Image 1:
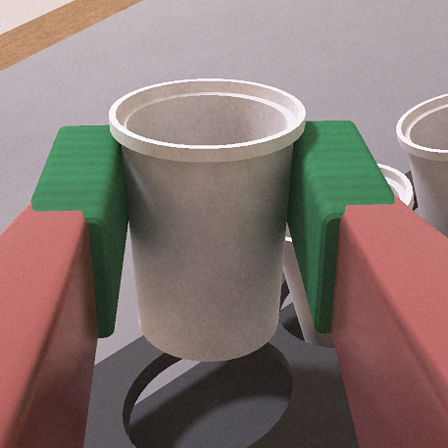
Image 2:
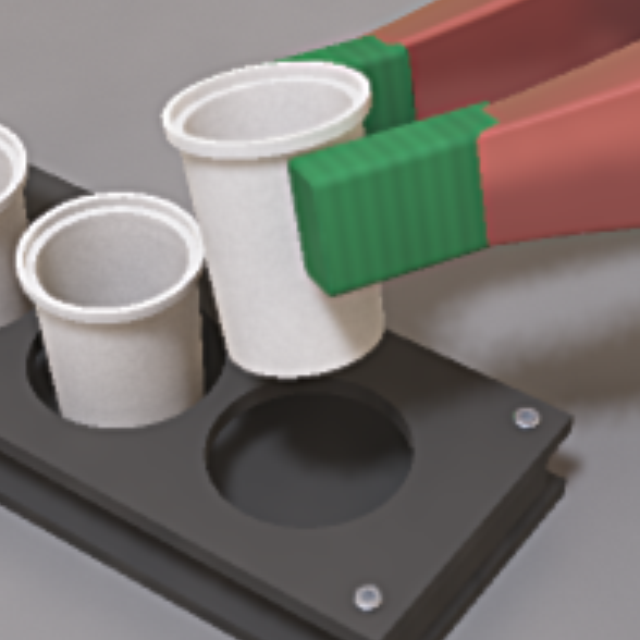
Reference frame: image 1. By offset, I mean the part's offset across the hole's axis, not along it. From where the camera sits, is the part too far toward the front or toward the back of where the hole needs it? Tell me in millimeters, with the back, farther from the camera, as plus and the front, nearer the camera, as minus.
-3 mm

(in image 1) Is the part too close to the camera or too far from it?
Too close

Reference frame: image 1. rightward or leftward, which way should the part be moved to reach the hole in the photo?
leftward

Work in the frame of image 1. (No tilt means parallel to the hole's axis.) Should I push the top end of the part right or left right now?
Left
